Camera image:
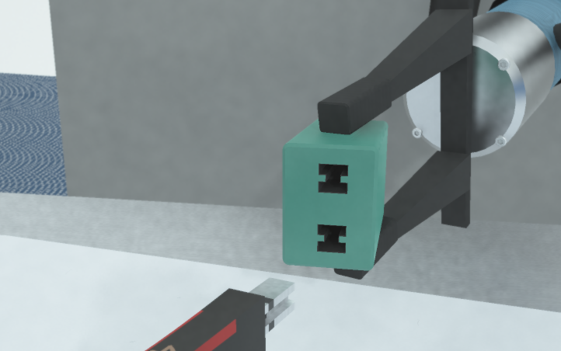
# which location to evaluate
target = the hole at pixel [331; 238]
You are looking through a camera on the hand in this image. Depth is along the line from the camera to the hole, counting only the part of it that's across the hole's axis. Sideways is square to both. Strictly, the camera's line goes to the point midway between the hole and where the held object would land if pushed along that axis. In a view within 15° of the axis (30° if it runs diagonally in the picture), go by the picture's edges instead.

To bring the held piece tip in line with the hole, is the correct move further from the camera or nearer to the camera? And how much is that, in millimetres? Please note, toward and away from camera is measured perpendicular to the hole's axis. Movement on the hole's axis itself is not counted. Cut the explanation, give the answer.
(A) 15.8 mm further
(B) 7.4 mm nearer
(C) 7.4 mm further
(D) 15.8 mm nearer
B

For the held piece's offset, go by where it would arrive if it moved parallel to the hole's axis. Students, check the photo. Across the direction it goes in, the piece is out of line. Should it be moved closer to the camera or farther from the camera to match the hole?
Closer

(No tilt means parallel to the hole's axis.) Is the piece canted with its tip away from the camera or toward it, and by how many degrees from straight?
Tip toward the camera, 7.9°

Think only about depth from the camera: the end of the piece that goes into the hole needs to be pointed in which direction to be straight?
Away from the camera

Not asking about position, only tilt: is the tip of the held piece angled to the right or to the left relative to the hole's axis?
Right

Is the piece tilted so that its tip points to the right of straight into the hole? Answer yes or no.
yes
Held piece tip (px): (282, 292)
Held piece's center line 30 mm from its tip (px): (210, 350)
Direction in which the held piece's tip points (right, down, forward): [0.43, -0.27, 0.86]
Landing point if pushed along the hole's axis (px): (304, 252)
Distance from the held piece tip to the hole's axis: 9.1 mm
